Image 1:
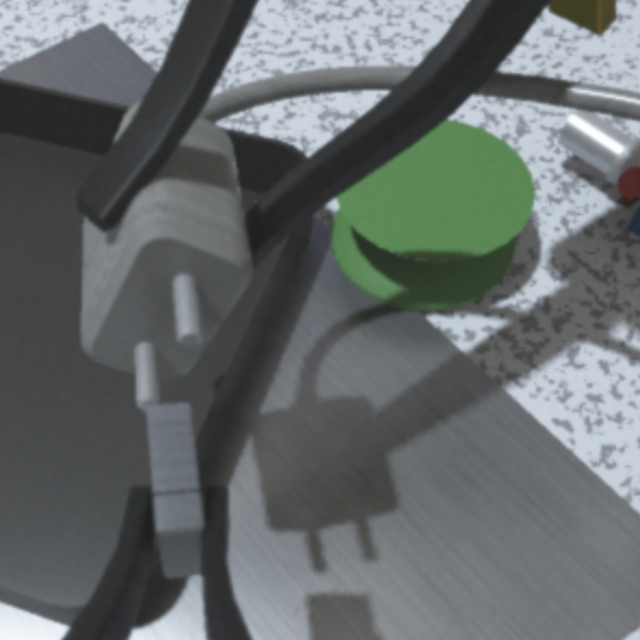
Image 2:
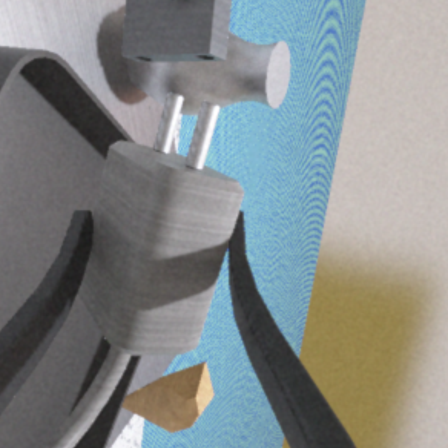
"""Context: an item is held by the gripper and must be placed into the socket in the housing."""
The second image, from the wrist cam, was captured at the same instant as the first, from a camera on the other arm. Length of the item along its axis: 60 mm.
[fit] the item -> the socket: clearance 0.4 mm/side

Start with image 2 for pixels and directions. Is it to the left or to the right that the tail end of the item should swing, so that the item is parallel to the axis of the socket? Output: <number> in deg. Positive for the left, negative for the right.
-10
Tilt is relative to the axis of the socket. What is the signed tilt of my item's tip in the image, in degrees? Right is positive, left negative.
10°
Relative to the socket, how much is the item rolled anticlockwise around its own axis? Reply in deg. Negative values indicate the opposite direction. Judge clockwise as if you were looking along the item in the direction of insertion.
+27
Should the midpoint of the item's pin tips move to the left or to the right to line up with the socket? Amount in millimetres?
5.9 mm left
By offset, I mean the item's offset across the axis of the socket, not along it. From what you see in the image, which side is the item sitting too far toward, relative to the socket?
The right
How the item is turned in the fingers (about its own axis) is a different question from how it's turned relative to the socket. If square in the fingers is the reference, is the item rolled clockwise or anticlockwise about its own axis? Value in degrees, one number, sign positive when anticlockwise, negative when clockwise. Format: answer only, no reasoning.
-31
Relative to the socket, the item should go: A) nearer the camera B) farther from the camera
B
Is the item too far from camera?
No
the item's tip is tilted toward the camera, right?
yes
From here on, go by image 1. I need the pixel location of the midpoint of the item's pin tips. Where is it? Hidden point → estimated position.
(168, 374)
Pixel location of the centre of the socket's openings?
(171, 438)
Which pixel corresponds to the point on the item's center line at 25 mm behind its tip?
(162, 284)
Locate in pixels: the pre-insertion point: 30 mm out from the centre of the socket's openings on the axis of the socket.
(158, 309)
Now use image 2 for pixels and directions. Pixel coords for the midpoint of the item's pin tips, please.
(192, 98)
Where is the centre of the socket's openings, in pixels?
(172, 58)
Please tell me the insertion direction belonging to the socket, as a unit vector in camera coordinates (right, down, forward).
[0.10, -0.99, -0.13]
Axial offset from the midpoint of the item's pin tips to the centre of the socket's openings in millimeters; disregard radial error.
9.7 mm
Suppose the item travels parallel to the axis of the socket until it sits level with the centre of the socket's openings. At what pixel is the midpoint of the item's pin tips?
(196, 57)
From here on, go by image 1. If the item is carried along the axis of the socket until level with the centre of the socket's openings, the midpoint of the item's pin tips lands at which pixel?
(172, 419)
